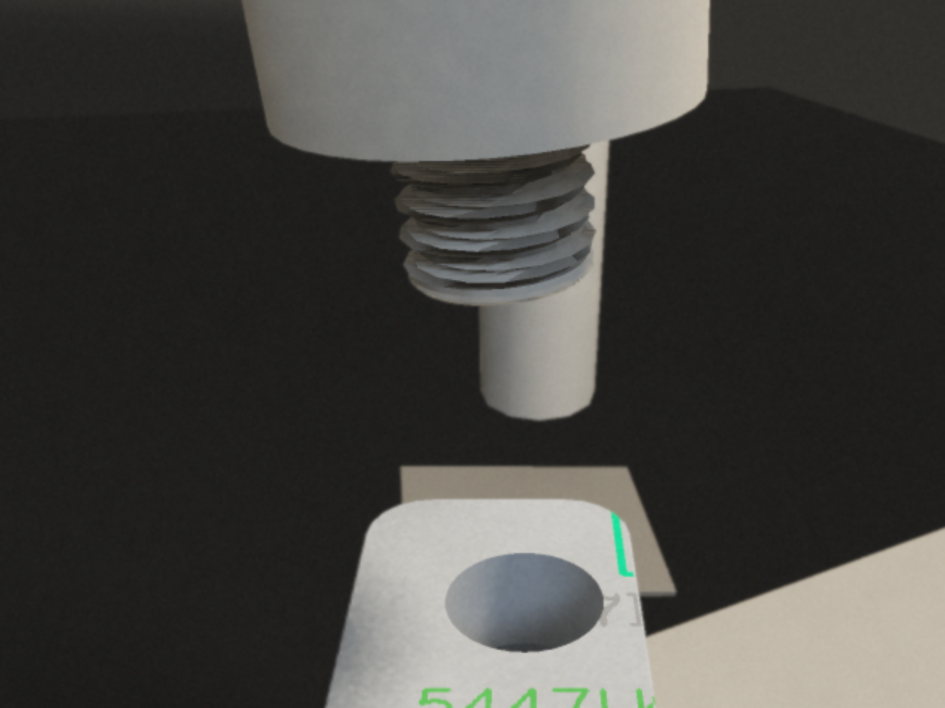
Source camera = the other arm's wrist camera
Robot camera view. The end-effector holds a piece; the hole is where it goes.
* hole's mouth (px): (524, 599)
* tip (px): (501, 270)
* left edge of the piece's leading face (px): (414, 276)
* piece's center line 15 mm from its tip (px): (484, 75)
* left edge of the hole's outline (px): (445, 600)
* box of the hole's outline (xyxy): [445, 553, 603, 652]
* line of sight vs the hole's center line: 51.4 degrees
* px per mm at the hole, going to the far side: 6.0
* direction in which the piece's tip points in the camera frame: [0.07, 0.81, 0.58]
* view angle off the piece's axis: 69.1 degrees
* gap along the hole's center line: 36.2 mm
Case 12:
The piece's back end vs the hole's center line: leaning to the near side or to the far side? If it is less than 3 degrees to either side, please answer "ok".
ok
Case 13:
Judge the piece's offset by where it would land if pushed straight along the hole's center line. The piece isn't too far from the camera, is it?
No, it isn't.
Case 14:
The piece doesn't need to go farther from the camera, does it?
Yes, it does.
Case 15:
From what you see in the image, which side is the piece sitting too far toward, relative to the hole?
The left
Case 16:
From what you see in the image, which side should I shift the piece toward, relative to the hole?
The right
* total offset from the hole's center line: 2.6 mm
